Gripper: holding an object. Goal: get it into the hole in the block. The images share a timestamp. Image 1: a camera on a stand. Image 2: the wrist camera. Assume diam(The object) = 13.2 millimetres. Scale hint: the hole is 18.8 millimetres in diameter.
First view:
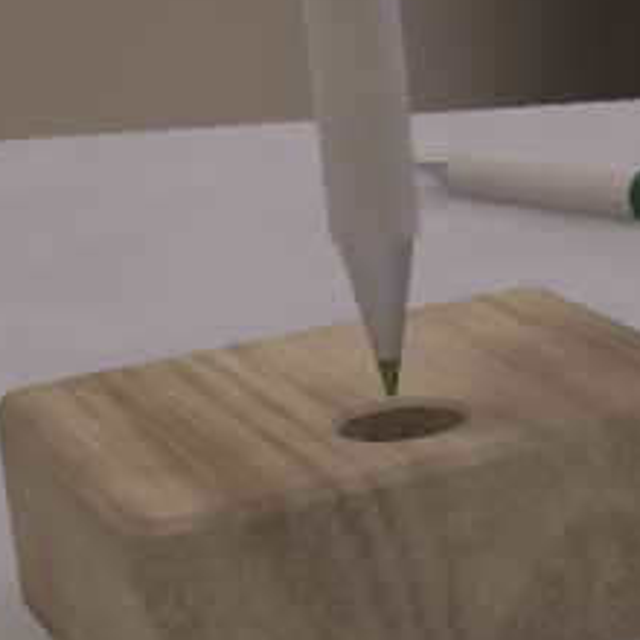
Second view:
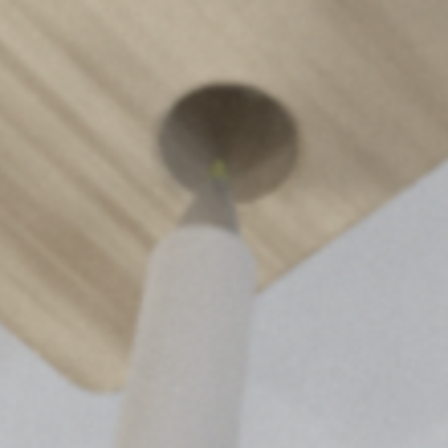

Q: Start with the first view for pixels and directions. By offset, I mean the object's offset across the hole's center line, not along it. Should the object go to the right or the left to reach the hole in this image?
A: The right
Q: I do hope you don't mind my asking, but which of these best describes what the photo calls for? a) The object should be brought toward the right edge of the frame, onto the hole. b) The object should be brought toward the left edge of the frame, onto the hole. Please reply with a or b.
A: a
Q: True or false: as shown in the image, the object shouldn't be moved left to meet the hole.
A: True
